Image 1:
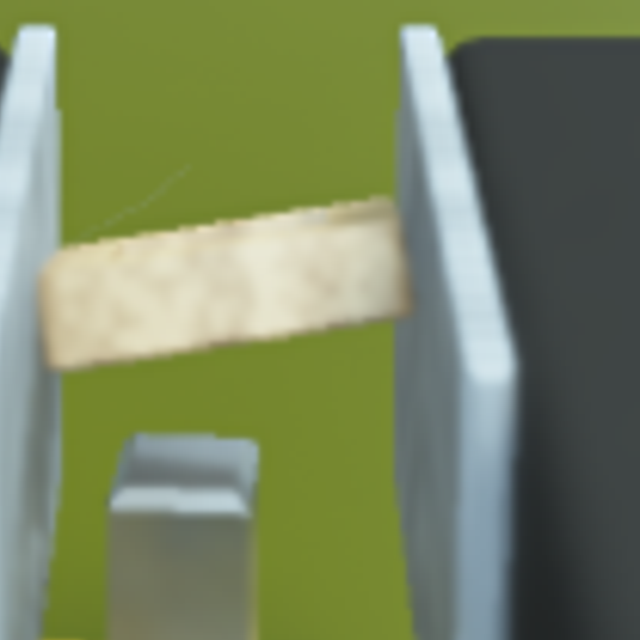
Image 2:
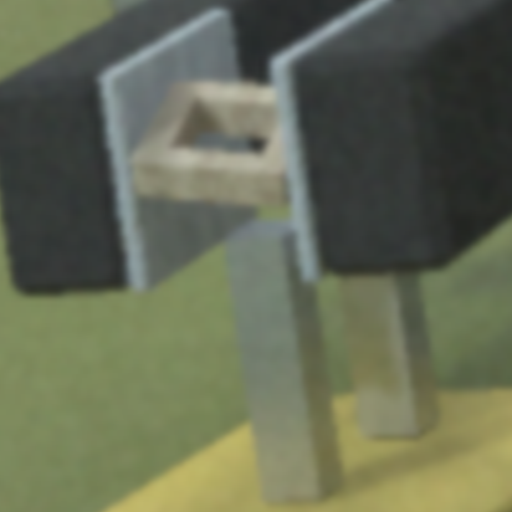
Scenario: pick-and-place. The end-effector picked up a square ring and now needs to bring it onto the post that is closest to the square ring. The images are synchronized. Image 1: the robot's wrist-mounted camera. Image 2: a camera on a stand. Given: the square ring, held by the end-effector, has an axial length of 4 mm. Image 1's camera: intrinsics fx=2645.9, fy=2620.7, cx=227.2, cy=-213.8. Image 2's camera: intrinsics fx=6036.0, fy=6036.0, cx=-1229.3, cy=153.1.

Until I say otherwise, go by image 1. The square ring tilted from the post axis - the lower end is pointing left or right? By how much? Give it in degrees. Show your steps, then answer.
Lower end at [235, 326]
10 mm back along its center line: [201, 108]
If it were straight, that would be at [235, 120]
The difference has a component of 34.6 px left
At about 22.28 px/mm, that's 34.6 / 22.28 = 1.6 mm
Its rear end leans asin(1.6 / 10) = 9° that way, so its lower end points right
So: Right, 9 degrees

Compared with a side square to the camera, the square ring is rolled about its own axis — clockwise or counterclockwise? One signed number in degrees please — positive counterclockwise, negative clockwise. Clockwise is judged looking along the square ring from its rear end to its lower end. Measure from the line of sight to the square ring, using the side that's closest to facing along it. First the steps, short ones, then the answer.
Across its lower end, its midline runs from [60, 353] to [410, 298]
Square to the camera, that would run from [60, 354] to [410, 298]
So it's rolled about 2° clockwise
So: -2

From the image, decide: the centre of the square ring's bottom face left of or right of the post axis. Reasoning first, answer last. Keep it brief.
Lower end at [235, 326], post at [184, 462]
Gap along the axis ≈ 6.9 mm
Pushed straight on, it lands at [235, 463]
Its miss has a component of 50.5 px right
Scale that way ≈ 21.83 px/mm
Offset = 50.5 / 21.83 = 2.3 mm
So: Right

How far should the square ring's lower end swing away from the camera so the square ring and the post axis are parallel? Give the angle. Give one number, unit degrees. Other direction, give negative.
20

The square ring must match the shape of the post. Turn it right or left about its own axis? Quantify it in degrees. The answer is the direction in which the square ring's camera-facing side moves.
Left, 5 degrees
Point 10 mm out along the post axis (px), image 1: [184, 261]
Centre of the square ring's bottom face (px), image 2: [232, 161]
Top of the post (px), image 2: [263, 225]
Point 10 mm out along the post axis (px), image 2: [249, 130]
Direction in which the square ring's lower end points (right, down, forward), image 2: [0.21, 0.84, 0.49]
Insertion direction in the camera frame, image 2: [0.18, 0.97, 0.14]
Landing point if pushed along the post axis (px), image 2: [242, 226]

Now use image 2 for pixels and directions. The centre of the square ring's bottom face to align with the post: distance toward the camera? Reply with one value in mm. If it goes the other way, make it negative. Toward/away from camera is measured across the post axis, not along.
0.9
